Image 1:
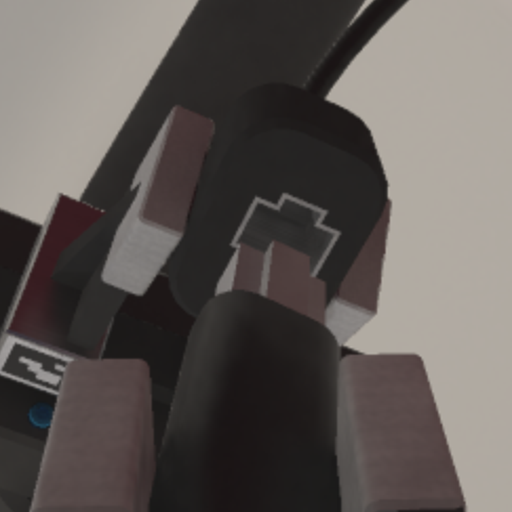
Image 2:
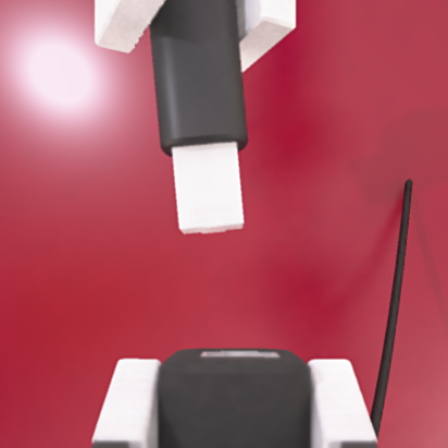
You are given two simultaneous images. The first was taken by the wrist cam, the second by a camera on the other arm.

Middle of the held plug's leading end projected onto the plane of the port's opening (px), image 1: (265, 203)
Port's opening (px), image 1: (285, 238)
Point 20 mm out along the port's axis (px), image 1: (293, 309)
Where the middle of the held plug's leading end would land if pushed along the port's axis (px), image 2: (211, 352)
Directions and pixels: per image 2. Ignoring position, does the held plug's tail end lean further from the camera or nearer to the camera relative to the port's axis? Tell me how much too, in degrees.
Nearer, 1°
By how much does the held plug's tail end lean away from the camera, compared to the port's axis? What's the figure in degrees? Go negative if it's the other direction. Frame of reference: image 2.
-1
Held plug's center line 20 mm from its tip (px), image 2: (202, 121)
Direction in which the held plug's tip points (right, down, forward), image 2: [0.09, 1.00, 0.02]
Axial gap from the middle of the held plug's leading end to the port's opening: 23.1 mm
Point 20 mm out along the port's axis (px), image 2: (240, 243)
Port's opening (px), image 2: (239, 354)
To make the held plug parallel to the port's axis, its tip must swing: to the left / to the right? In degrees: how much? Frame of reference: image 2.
Left, 5°
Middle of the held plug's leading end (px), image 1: (271, 282)
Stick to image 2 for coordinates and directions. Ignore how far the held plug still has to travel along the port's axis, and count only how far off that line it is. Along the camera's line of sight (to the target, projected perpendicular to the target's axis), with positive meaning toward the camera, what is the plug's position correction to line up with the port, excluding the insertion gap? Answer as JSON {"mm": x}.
{"mm": 4.0}
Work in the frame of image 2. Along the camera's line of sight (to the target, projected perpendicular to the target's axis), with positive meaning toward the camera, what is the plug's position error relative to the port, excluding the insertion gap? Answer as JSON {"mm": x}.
{"mm": -4.0}
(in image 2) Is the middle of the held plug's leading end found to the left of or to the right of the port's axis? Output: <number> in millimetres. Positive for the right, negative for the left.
-5.1
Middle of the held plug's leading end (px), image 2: (212, 229)
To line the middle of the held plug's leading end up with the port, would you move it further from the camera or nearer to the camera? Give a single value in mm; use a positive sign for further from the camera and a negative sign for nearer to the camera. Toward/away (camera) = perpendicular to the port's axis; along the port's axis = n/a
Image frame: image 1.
6.0
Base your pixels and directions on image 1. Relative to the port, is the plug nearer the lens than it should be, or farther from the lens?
Nearer
